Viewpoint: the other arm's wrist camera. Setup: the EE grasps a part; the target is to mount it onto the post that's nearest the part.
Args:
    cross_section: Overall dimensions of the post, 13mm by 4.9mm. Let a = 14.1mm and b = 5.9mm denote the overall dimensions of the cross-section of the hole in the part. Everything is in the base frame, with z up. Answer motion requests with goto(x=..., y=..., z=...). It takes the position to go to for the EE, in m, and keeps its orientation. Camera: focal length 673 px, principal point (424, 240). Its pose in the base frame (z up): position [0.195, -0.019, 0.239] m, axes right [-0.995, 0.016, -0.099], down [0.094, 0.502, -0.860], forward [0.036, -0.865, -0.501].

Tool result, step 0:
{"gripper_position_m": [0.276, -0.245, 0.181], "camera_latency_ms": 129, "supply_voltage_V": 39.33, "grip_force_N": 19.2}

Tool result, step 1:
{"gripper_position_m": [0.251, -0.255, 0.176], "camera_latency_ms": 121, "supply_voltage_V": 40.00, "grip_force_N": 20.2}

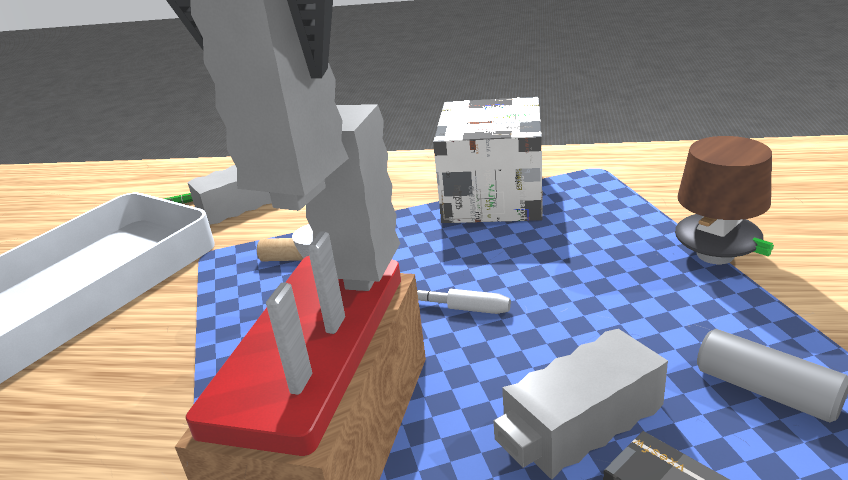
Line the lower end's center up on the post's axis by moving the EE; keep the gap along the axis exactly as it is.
goto(x=0.247, y=-0.254, z=0.176)
